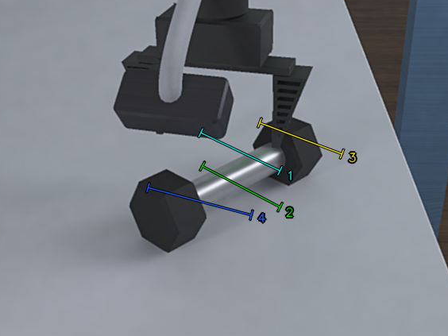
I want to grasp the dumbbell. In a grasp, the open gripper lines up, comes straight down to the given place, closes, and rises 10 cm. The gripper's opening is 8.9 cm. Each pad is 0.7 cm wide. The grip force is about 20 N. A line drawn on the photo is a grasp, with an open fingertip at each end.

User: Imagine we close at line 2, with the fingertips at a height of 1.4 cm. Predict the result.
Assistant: It's held firmly, and lifts cleanly.
